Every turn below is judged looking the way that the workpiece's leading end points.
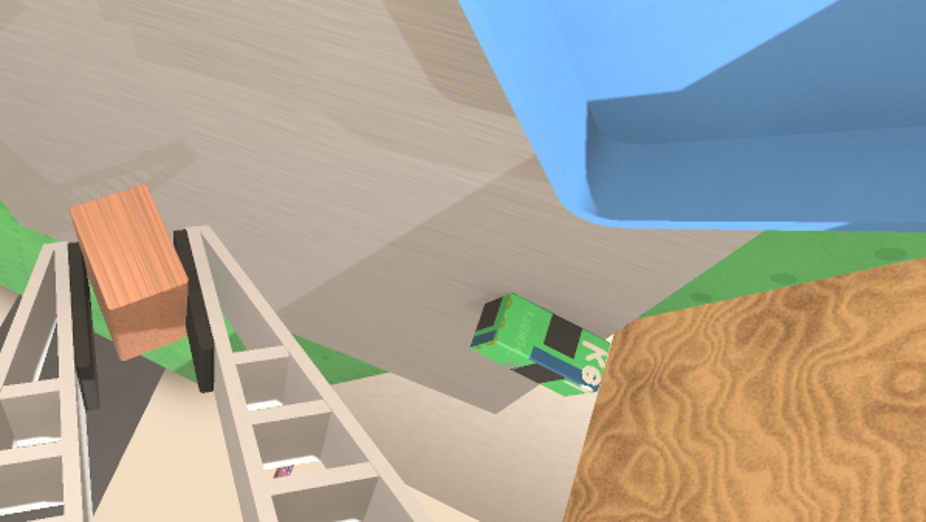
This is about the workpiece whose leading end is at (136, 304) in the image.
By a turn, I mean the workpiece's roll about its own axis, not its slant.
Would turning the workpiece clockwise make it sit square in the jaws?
Yes
